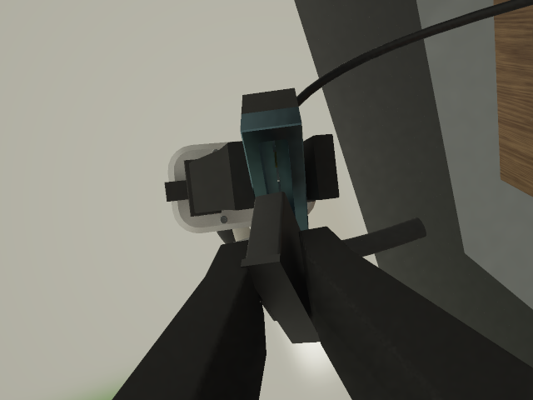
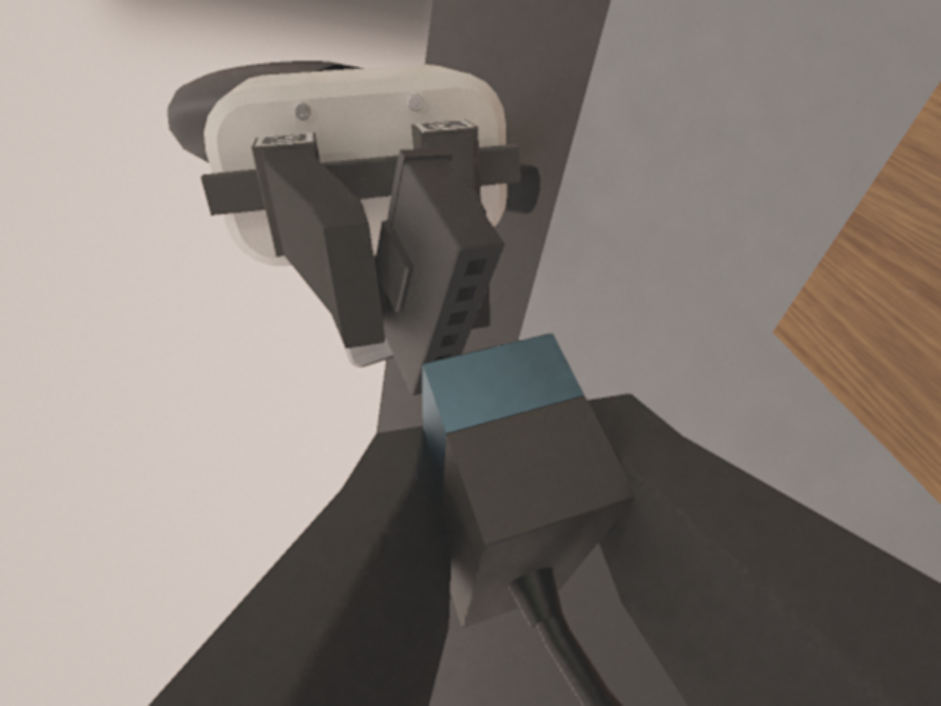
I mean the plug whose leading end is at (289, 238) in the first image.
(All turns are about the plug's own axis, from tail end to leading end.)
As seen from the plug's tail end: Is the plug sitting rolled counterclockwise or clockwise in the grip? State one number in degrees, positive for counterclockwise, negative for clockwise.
12.0
